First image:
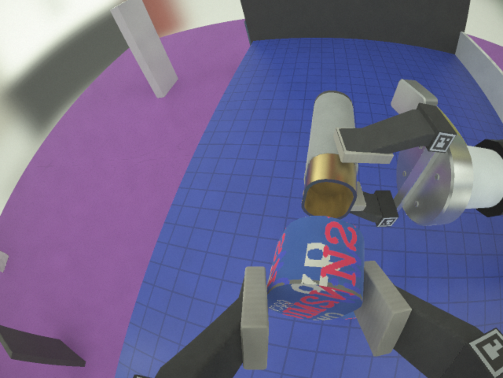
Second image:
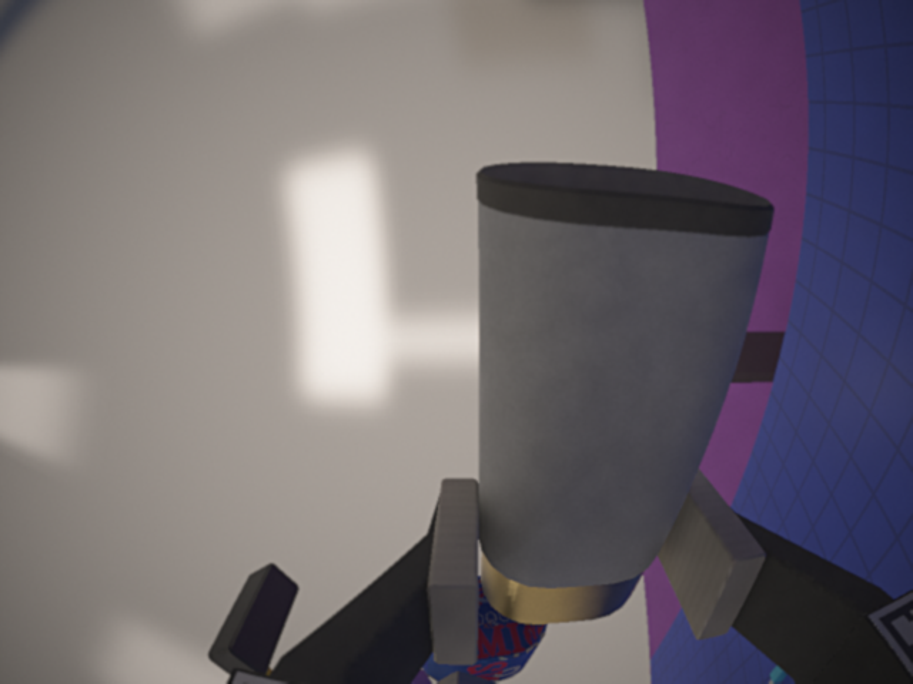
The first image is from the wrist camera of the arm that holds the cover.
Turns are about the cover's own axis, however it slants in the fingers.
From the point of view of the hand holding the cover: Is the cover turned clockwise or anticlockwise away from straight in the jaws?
Clockwise
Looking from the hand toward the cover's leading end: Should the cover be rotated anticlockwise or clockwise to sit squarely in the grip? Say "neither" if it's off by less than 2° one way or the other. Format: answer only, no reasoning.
Anticlockwise
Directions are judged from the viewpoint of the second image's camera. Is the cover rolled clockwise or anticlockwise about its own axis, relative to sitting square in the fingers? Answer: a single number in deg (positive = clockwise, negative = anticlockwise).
-11.6
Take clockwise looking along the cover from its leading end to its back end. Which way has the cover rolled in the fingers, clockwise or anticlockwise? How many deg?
11.6° anticlockwise
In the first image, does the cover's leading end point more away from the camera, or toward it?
Away
